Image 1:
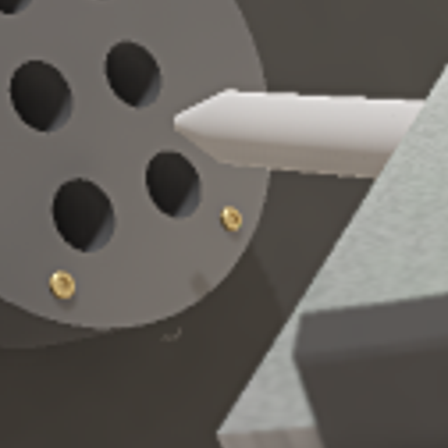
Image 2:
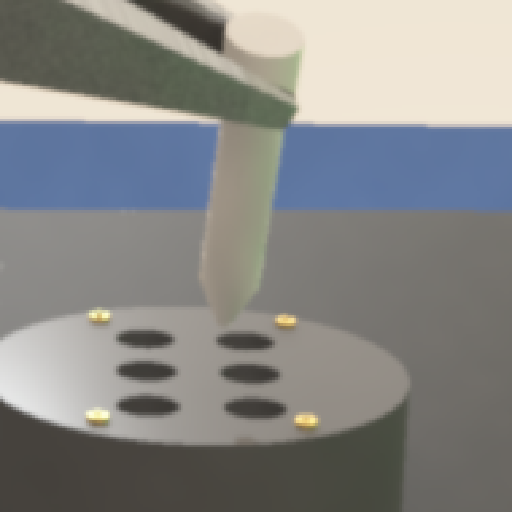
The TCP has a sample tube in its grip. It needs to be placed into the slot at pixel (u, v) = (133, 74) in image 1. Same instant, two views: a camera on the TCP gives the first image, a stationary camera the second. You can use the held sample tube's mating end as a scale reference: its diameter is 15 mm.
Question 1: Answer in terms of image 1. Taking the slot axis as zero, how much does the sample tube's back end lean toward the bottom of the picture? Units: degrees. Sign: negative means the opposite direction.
21

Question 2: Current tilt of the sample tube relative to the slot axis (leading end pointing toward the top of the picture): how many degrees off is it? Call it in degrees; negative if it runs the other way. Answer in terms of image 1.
21

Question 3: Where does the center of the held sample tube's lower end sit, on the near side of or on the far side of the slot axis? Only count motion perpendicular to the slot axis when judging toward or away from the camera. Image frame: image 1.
near side

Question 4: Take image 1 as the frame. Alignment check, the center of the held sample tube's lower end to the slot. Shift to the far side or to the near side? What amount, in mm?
10 mm to the far side

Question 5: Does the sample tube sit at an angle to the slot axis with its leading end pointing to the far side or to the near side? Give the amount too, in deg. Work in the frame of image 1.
2° to the near side

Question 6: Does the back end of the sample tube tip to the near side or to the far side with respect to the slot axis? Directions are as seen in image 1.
far side
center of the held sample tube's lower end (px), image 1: (179, 123)
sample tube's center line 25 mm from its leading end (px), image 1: (272, 131)
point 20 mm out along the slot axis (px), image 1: (186, 47)
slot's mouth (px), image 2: (250, 373)
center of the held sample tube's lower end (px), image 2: (223, 322)
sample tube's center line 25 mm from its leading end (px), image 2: (235, 241)
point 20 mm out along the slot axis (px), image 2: (252, 299)
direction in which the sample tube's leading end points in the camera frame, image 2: [-0.18, 0.67, 0.72]
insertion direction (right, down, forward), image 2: [-0.07, 0.89, 0.45]
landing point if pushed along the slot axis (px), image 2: (221, 392)
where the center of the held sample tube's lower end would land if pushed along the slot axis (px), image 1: (130, 144)

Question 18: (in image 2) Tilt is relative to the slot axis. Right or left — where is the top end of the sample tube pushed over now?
It is pushed over to the right.

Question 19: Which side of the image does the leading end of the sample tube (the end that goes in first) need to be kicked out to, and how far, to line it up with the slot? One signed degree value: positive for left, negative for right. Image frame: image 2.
-5°
